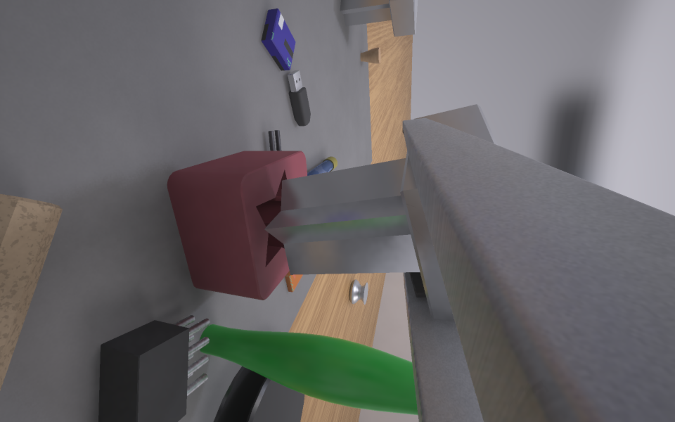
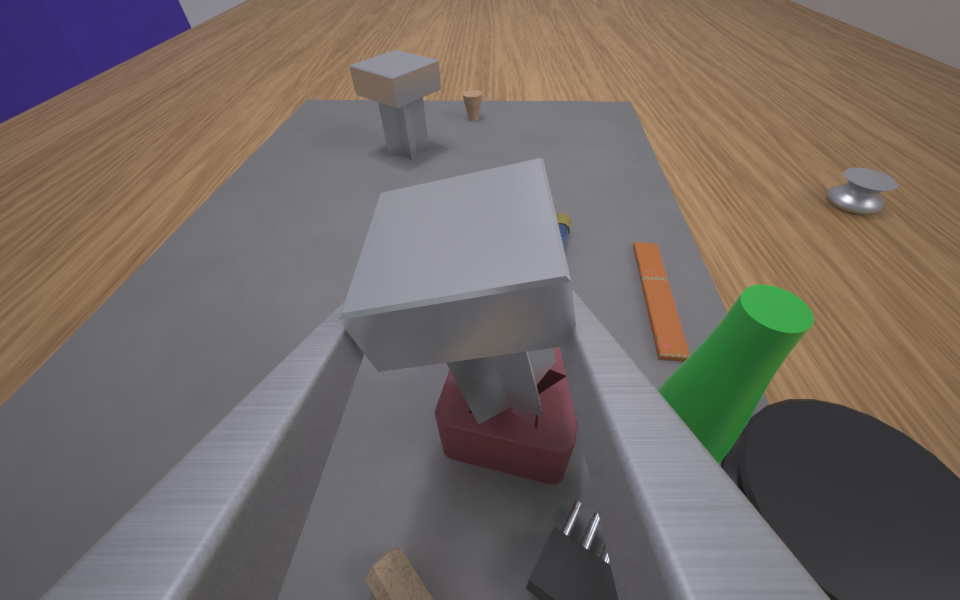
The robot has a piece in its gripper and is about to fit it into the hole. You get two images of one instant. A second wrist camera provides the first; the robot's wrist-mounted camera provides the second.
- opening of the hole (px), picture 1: [282, 219]
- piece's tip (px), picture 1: [294, 226]
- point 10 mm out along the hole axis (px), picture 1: [302, 221]
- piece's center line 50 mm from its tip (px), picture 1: [408, 214]
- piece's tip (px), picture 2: [508, 380]
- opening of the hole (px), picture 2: [511, 379]
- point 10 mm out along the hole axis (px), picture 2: [512, 366]
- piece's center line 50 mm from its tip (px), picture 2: [479, 298]
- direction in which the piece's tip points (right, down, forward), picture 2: [0.23, 0.69, 0.69]
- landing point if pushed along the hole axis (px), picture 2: [507, 392]
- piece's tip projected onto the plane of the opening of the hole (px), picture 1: [276, 224]
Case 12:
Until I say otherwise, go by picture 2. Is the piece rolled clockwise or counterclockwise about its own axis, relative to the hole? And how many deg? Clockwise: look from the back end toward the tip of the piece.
counterclockwise, 14.5°
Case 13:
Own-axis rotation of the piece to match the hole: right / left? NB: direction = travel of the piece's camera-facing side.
left
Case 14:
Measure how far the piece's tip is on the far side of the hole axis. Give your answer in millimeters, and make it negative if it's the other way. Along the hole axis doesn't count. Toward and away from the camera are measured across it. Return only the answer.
-6
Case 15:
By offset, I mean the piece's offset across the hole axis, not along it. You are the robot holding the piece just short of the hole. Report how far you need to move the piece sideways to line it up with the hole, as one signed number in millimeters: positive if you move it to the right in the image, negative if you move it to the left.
+1 mm
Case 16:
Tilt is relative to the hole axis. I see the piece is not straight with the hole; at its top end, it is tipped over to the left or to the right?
It is tipped to the left.
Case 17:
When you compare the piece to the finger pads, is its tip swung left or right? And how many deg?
right, 12.0°
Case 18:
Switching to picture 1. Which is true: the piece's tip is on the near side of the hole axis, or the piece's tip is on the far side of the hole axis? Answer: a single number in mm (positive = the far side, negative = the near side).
-6
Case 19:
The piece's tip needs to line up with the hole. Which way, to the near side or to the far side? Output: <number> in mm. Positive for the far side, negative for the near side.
+6
